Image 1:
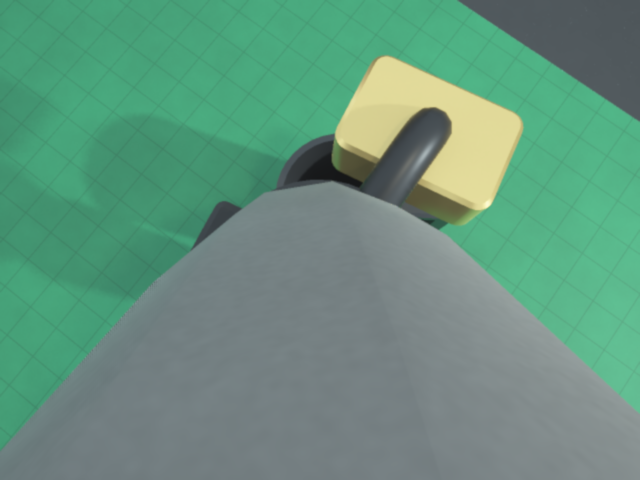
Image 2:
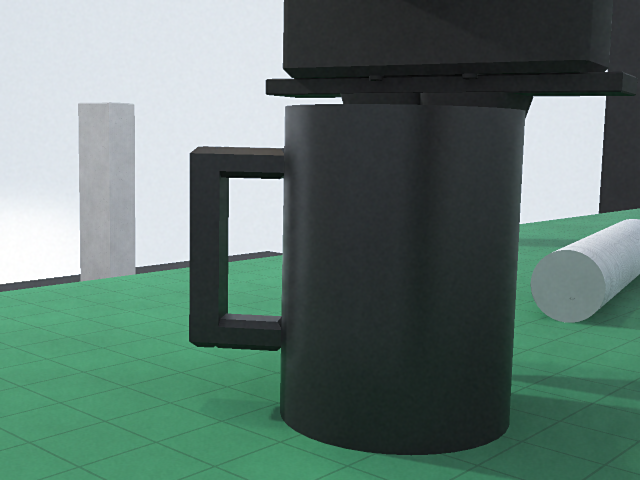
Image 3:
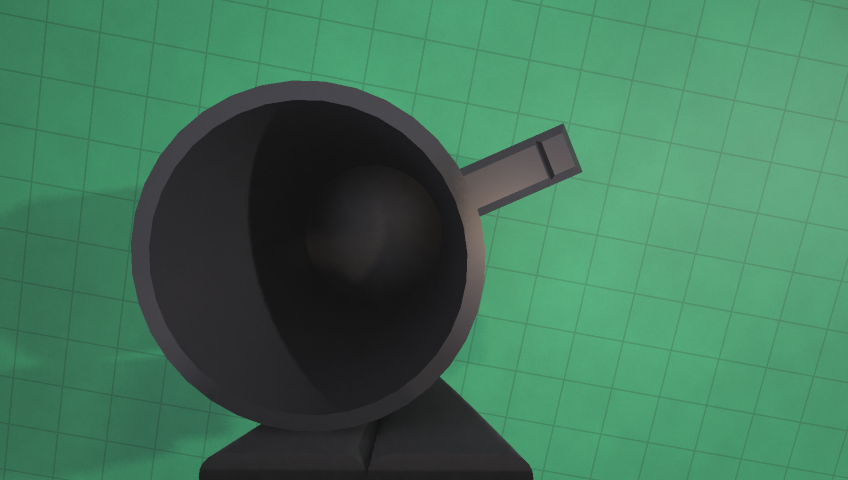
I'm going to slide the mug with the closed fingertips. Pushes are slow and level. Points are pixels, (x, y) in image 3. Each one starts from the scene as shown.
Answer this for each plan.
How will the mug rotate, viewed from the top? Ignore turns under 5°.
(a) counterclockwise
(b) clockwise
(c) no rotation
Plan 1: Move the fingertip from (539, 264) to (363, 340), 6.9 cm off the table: b
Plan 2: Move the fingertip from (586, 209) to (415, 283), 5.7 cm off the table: b
